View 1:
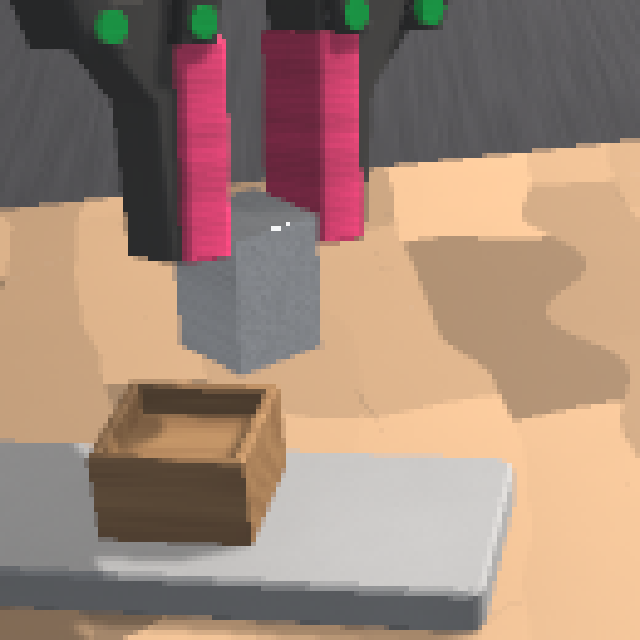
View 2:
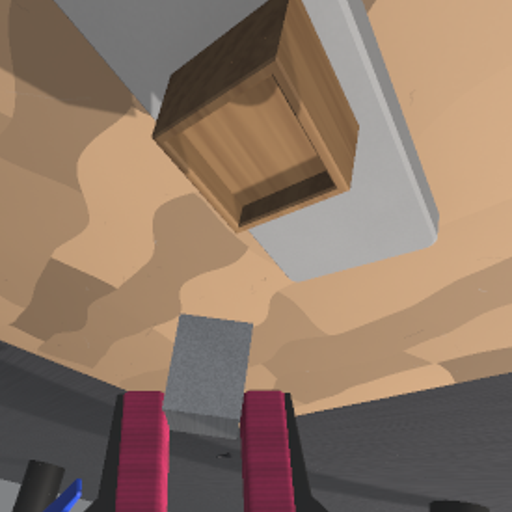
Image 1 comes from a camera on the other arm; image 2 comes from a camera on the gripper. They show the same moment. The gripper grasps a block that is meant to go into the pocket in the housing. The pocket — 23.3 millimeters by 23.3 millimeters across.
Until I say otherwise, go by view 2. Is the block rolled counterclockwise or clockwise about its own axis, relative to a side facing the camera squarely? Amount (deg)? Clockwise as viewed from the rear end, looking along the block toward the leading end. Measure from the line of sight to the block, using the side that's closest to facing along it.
counterclockwise, 4.2°
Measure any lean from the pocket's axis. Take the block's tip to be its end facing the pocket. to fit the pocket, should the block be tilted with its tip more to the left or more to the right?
right
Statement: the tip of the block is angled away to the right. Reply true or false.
false
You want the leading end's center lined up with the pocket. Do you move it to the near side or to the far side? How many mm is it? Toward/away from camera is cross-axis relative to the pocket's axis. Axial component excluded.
near side, 25 mm
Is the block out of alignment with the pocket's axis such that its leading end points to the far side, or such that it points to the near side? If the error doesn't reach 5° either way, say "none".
none
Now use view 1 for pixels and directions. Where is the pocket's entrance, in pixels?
(184, 419)
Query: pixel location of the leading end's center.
(250, 345)
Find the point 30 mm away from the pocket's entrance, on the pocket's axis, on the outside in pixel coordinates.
(164, 259)
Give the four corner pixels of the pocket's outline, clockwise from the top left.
(138, 386), (264, 389), (233, 455), (101, 451)
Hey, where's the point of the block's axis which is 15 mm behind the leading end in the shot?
(246, 255)
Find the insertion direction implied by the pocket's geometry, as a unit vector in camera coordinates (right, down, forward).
[0.09, 0.81, 0.57]
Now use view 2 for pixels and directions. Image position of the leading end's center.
(216, 335)
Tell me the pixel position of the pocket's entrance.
(251, 165)
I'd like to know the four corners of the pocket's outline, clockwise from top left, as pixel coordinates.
(166, 143), (271, 77), (334, 187), (238, 226)
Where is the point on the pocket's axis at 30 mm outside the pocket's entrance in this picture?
(220, 302)
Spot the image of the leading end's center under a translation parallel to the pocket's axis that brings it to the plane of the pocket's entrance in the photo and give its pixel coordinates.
(235, 250)
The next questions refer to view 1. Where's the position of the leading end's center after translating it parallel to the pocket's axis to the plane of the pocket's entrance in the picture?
(263, 473)
